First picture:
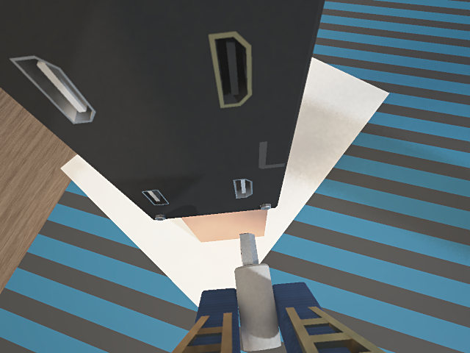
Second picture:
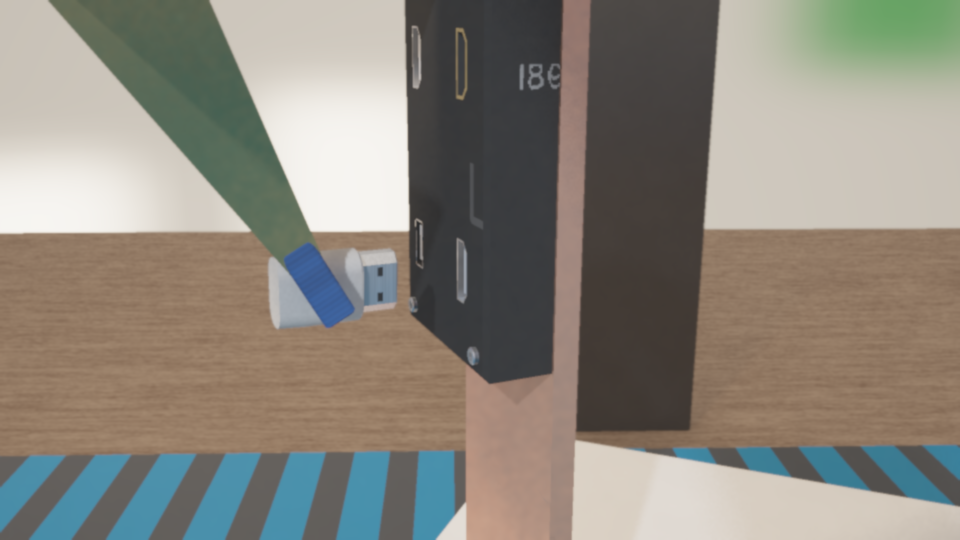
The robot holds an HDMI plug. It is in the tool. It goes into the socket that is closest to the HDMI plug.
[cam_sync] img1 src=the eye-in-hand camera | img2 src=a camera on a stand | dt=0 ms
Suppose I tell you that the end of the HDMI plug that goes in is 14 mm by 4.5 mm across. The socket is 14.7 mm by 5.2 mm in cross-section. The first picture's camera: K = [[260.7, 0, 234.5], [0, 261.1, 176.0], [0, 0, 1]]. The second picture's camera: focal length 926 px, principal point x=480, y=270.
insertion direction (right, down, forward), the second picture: [0.92, -0.11, 0.38]
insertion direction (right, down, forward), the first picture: [-0.08, -0.89, 0.45]
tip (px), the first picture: x=246, y=238
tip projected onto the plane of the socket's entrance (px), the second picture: x=460, y=271
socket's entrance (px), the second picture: x=462, y=271
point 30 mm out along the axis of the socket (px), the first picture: x=253, y=283

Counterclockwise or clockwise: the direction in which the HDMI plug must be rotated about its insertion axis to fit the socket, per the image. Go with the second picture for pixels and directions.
counterclockwise

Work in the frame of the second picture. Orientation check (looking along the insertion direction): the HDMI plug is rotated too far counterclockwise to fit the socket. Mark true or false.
False
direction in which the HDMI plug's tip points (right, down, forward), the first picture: [-0.12, -0.88, 0.46]
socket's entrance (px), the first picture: x=243, y=188
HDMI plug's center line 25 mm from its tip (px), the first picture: x=259, y=330
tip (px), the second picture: x=394, y=279
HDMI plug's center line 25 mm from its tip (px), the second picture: x=289, y=291
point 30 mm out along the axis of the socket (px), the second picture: x=341, y=285

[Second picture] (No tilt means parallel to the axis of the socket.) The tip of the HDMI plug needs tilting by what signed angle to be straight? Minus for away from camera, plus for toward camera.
+2°

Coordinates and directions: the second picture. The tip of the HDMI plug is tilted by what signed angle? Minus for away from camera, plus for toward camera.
-2°
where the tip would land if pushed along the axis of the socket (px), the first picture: x=241, y=189
